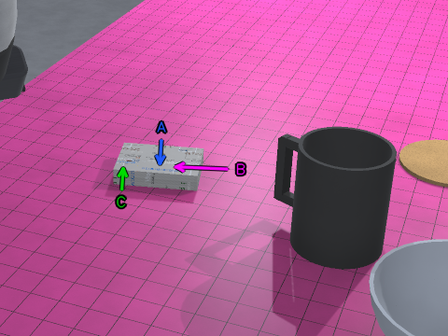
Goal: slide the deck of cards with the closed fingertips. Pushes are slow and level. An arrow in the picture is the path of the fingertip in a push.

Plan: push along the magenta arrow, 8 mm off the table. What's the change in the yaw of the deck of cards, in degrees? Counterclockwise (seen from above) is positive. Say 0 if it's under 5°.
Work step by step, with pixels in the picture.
The push goes from (227, 169) to (175, 166).
In the picture, it goes mostly left.
The center of mass is at (159, 165).
The push's line passes through the center of mass.
Pushing left, through the center of mass, slides it with almost no turn.
Answer: 0
